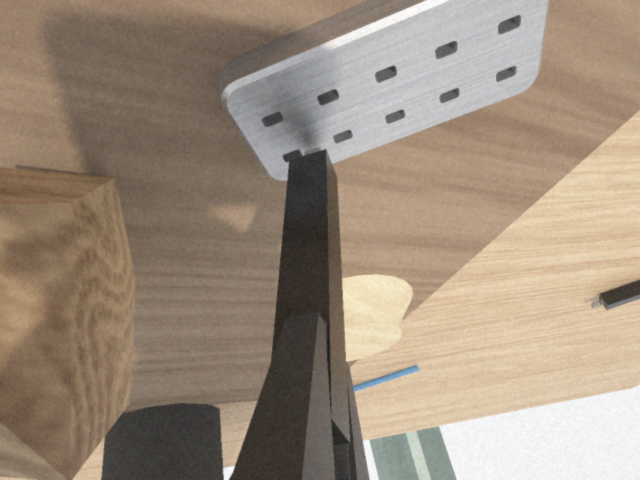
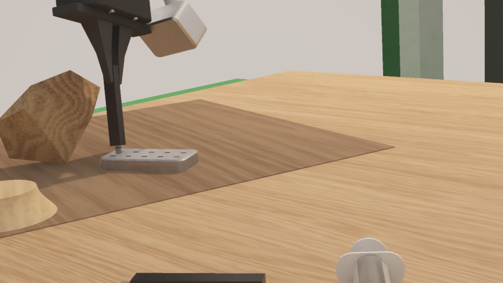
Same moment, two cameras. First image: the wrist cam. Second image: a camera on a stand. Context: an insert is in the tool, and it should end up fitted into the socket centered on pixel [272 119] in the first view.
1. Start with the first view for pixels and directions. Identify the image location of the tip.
(313, 153)

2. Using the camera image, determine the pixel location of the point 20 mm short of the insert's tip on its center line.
(312, 208)

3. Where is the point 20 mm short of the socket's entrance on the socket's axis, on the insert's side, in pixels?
(286, 189)

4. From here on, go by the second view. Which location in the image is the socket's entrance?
(120, 151)

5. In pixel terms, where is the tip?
(118, 154)

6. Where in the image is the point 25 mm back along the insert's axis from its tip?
(115, 119)

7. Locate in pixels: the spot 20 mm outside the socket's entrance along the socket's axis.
(117, 125)

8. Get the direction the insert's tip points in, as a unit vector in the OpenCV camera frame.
[0.11, 0.99, -0.04]

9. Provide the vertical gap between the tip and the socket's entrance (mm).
1.5

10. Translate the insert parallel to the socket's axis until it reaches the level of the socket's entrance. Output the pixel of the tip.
(119, 156)

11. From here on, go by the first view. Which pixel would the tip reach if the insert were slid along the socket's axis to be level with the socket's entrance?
(312, 148)

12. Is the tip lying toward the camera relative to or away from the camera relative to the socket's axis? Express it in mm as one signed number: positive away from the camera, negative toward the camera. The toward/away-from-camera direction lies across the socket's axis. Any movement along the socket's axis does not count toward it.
10.9

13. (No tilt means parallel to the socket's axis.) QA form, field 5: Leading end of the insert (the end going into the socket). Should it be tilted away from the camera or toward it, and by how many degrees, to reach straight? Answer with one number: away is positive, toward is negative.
-12°

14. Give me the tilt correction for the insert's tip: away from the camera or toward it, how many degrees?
Toward the camera, 12°

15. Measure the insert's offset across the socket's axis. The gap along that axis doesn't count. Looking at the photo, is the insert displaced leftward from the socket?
No

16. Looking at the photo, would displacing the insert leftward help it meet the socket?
Yes

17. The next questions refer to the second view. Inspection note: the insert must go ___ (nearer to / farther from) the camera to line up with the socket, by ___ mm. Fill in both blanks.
Farther from, 13.0 mm

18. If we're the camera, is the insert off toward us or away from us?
toward us
